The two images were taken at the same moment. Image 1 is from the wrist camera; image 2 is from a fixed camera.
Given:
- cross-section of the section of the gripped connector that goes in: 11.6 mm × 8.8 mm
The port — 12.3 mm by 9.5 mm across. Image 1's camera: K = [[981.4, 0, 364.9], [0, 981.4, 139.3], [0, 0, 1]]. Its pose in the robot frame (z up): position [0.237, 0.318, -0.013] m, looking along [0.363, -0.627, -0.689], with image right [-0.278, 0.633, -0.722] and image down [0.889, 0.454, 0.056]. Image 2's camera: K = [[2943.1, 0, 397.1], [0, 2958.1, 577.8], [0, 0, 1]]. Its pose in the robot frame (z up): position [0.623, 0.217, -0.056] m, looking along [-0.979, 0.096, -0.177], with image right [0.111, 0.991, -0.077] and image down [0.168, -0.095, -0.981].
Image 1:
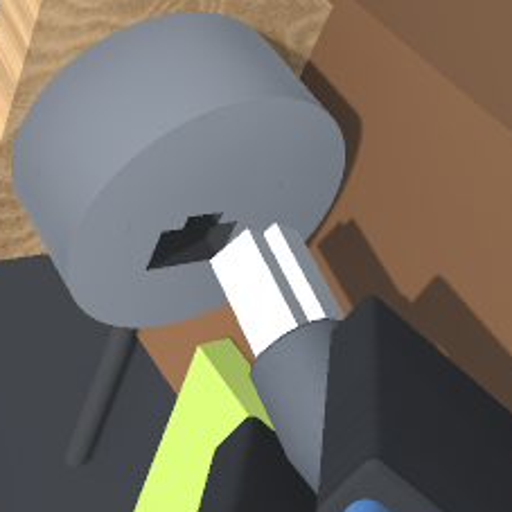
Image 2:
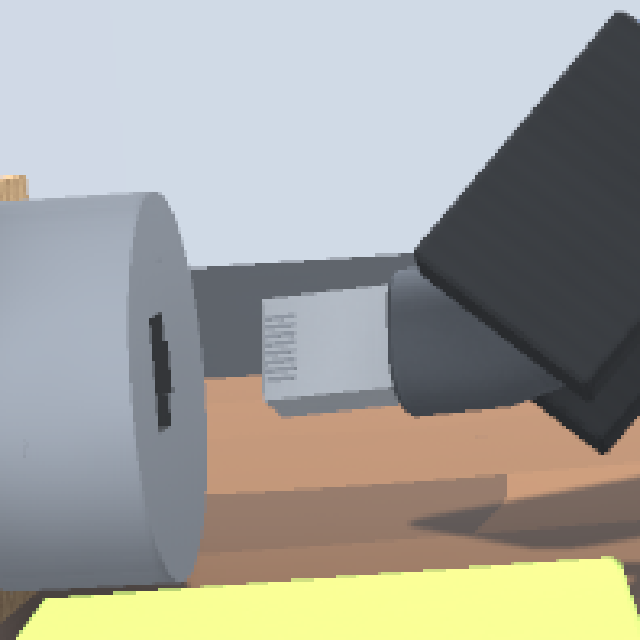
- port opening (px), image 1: (192, 245)
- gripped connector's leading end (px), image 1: (255, 251)
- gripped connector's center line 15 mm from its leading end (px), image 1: (305, 349)
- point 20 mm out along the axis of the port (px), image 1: (265, 354)
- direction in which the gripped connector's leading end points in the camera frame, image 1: [-0.46, -0.73, 0.51]
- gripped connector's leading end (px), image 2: (270, 359)
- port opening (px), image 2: (160, 372)
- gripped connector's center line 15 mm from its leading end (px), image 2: (401, 344)
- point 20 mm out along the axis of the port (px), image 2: (344, 360)
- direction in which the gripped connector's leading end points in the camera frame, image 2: [-0.96, 0.09, 0.25]
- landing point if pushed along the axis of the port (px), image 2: (175, 365)
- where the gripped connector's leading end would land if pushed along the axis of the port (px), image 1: (215, 196)
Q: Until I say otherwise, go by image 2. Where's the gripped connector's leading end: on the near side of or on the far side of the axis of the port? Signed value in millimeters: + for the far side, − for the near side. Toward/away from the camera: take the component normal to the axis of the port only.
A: 9.1
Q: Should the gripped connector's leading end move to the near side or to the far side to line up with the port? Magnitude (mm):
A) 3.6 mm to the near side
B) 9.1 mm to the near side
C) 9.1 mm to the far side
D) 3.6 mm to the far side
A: B
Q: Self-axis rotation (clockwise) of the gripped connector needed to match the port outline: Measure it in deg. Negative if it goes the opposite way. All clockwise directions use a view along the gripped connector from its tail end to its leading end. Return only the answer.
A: -24
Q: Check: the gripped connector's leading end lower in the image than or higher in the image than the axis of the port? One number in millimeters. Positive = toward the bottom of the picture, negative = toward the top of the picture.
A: -0.7
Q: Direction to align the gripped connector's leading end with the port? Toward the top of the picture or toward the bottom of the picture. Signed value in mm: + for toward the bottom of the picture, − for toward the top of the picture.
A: 0.7
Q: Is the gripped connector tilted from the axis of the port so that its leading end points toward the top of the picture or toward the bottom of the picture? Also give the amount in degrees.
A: 2 degrees down
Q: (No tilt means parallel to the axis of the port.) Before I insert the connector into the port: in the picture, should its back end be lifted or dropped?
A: Dropped
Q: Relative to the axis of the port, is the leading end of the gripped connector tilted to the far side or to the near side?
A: far side
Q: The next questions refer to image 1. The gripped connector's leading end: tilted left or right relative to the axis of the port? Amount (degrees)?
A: 7 degrees right
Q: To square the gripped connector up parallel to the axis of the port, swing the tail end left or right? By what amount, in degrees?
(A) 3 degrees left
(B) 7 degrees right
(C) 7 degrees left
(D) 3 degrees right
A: B
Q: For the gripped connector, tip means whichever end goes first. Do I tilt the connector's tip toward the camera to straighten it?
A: No.
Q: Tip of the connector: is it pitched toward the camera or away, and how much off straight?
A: Toward, 3°
